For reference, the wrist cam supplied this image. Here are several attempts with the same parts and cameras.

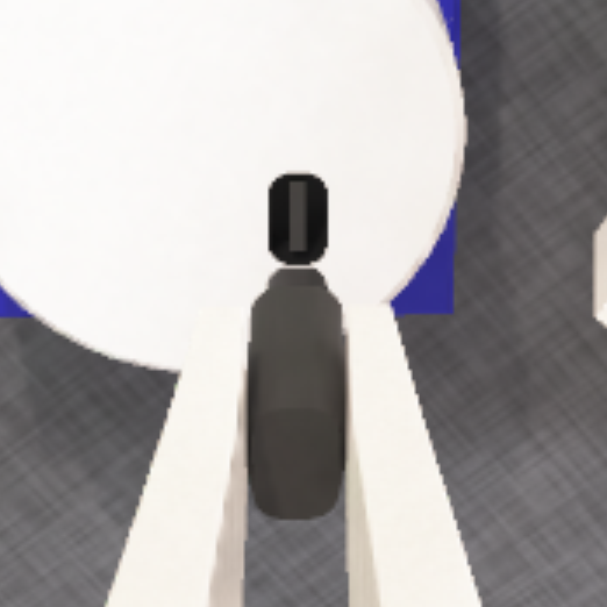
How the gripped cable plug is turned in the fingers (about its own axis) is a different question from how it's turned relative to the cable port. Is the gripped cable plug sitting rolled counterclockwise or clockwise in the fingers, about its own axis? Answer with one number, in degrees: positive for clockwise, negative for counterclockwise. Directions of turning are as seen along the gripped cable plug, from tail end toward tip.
0
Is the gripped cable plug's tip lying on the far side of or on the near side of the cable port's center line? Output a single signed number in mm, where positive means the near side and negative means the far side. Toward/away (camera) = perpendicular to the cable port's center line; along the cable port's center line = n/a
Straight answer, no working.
0.0
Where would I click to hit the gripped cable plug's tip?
[297, 313]
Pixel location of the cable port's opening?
[297, 219]
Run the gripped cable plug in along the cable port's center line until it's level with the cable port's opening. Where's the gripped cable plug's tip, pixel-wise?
[297, 219]
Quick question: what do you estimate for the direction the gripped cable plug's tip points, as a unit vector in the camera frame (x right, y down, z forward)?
[-0.04, -0.29, 0.96]

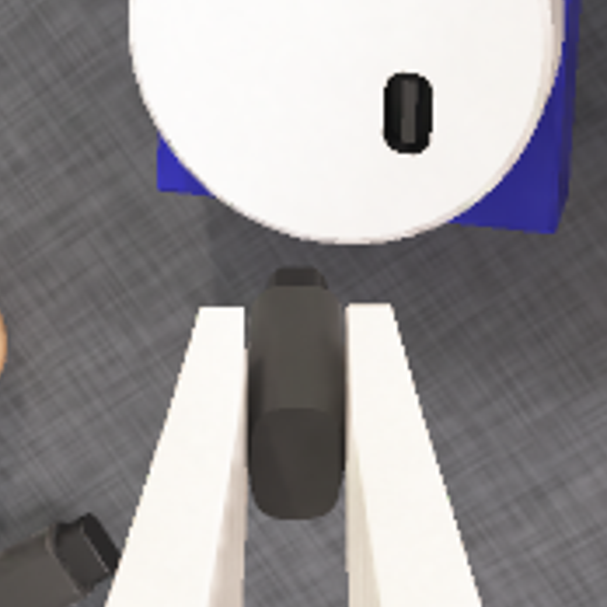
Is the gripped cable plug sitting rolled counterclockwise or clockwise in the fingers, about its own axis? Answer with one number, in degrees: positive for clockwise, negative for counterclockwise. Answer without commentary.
0
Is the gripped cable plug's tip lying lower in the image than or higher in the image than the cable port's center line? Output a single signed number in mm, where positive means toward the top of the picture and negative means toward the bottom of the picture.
-3.8
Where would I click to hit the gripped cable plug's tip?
[297, 313]
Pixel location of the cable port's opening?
[407, 113]
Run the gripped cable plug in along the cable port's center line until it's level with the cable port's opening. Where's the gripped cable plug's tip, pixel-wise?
[413, 138]
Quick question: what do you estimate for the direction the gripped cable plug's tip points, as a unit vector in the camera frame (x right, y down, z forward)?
[-0.04, -0.29, 0.96]

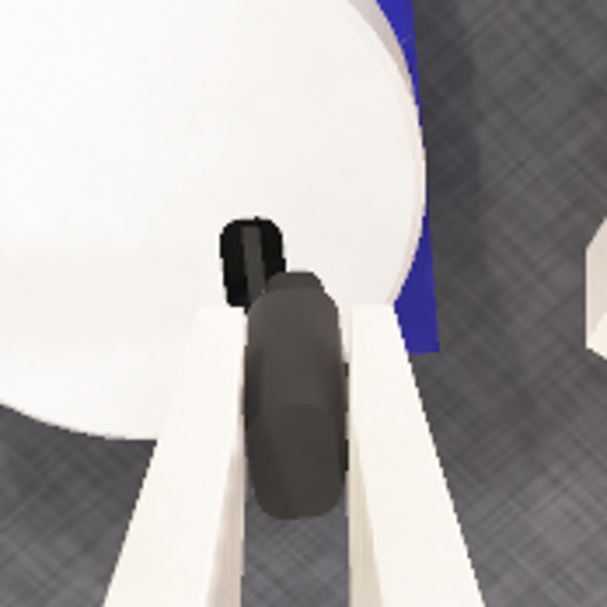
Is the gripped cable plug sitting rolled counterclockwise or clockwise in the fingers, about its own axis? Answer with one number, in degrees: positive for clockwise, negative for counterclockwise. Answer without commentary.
-6
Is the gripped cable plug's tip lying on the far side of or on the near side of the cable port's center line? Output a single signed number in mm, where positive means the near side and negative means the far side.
-1.5
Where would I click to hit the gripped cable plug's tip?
[297, 318]
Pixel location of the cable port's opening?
[253, 267]
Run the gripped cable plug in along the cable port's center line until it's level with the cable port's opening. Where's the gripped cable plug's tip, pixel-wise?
[297, 280]
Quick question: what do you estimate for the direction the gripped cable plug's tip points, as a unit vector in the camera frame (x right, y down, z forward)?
[-0.03, -0.26, 0.96]

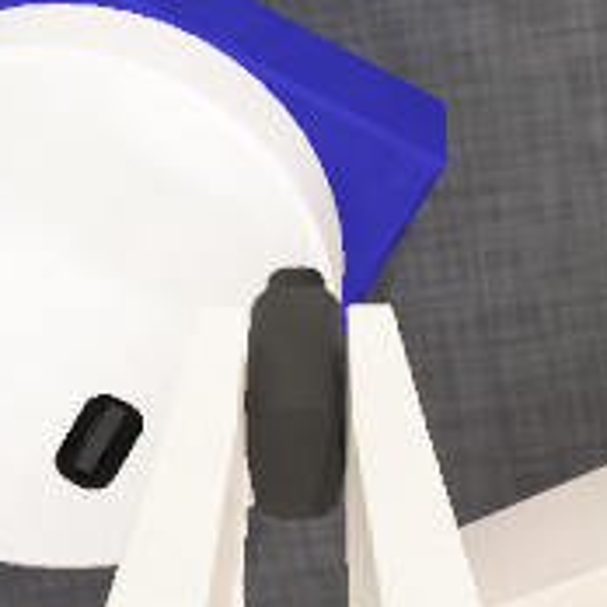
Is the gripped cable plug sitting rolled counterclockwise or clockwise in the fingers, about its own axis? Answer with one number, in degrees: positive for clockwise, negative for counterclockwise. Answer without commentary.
-2
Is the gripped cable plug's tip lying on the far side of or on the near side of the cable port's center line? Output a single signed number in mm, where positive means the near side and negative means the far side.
21.6
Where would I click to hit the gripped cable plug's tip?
[297, 313]
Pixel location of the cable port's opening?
[99, 442]
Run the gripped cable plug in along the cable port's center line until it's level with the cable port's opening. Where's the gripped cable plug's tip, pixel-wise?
[297, 311]
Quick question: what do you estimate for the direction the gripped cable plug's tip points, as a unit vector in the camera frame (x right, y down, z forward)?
[-0.04, -0.29, 0.96]

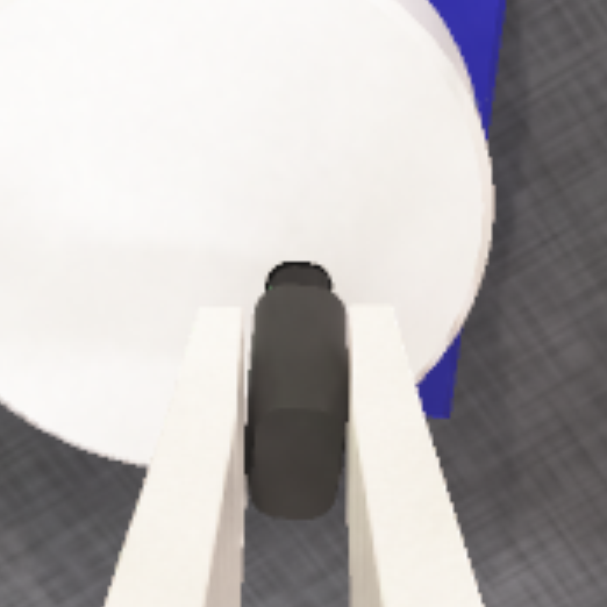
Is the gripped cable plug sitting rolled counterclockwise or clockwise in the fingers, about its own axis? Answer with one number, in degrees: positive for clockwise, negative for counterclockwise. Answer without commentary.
5
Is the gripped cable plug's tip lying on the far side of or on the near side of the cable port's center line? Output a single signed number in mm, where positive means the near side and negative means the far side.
0.0
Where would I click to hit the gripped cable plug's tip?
[297, 313]
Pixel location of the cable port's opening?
[296, 312]
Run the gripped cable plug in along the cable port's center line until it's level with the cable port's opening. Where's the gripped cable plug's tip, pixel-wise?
[297, 312]
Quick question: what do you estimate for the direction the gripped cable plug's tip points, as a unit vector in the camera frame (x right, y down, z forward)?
[-0.04, -0.29, 0.96]
